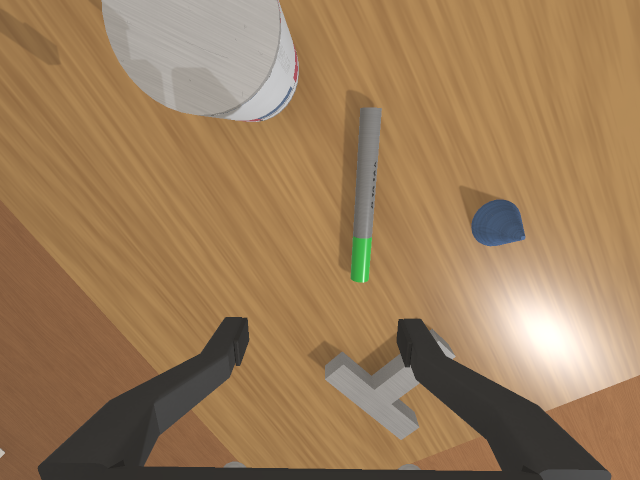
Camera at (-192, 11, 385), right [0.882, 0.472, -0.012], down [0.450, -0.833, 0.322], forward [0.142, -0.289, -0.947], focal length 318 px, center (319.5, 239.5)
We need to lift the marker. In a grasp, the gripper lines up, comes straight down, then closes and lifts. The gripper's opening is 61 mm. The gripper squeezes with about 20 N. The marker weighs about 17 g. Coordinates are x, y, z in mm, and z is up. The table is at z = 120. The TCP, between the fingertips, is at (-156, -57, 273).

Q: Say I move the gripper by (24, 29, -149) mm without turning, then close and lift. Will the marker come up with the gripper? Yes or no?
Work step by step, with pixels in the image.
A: Open fingertips: (328, 210) and (401, 211)
Their height above the table: 4 mm
Way in: clear.
The fingers overlap it by 12 mm from their tips.
Width at the pads: 15 mm
Once gripped, the pads press on it head-on.
Weight: about 17 g
Center of mass: (364, 201), 9 mm horizontally from the middle of where it's gripped
The pads can hold that.
Answer: Yes

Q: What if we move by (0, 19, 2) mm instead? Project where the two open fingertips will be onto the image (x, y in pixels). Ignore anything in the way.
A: (267, 294) and (425, 295)

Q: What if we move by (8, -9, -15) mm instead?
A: (262, 332) and (393, 333)

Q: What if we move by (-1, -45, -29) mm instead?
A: (225, 358) and (338, 359)

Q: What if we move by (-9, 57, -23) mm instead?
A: (296, 186) and (440, 186)
